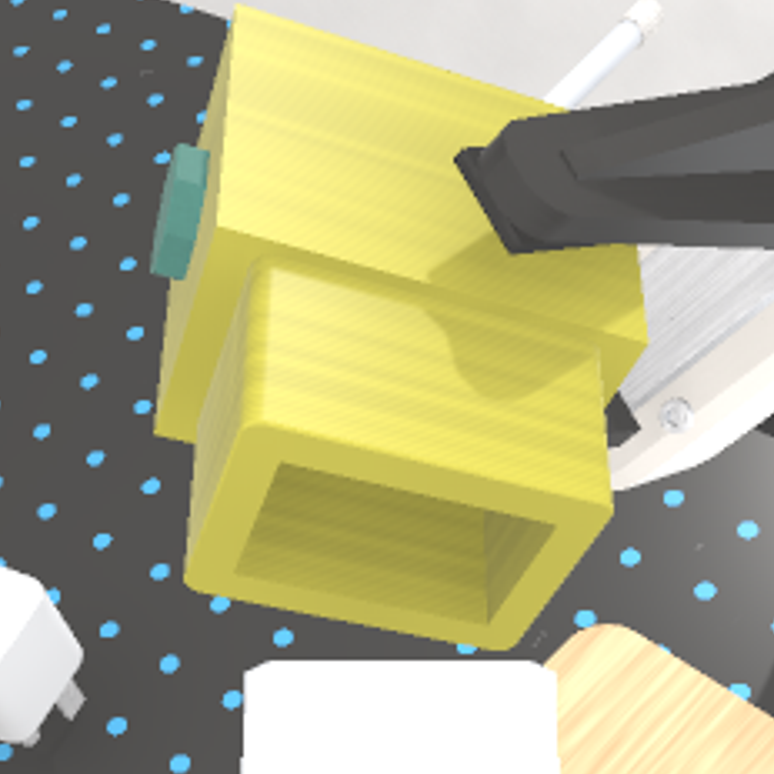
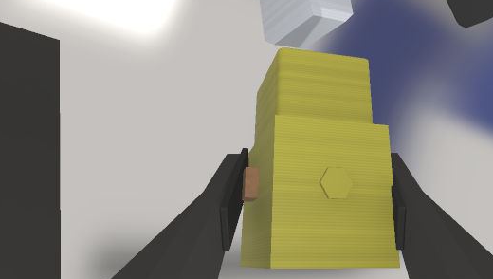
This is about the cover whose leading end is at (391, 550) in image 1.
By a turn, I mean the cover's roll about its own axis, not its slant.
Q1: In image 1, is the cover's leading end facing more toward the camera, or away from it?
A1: toward
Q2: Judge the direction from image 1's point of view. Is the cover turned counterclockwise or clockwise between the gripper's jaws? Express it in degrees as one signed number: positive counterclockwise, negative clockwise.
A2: 17
